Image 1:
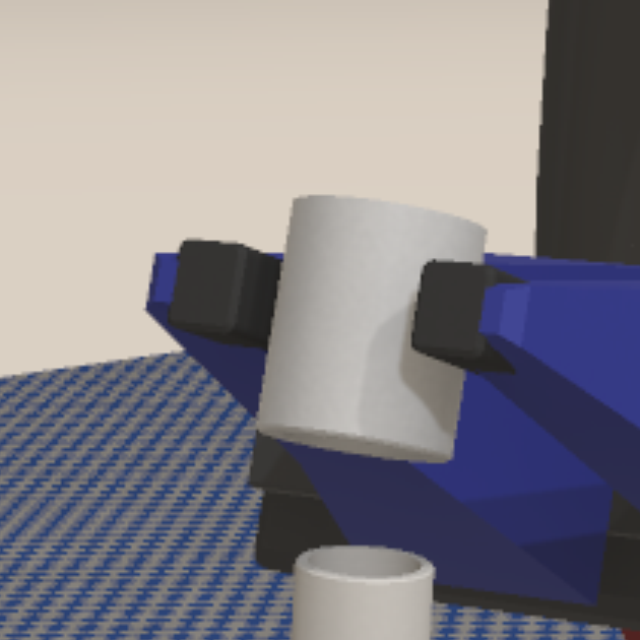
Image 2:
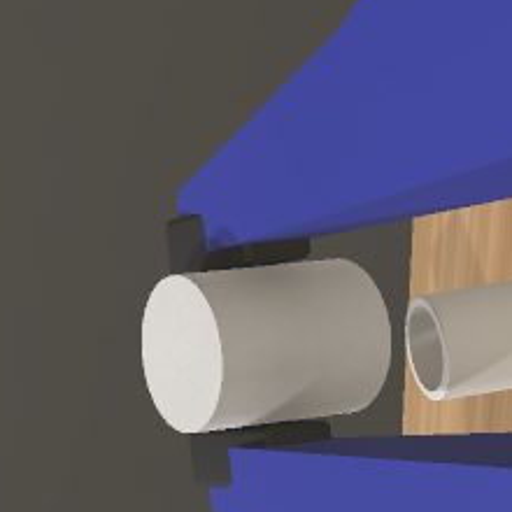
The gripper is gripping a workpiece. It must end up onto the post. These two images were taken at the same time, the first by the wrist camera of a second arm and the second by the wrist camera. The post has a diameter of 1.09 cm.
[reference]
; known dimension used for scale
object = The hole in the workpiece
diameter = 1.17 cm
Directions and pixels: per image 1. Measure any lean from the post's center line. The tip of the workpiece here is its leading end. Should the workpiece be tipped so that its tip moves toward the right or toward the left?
Its tip should move toward the right.
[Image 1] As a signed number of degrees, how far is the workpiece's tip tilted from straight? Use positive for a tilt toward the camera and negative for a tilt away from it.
+17°
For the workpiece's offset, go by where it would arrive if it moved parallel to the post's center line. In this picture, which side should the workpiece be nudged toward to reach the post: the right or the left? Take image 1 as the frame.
It should be nudged toward the right.
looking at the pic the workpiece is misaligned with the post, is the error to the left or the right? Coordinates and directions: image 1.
to the left
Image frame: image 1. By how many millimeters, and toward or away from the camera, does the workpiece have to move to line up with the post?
3.1 mm toward the camera.
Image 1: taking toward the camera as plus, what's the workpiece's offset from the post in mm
-3.1 mm
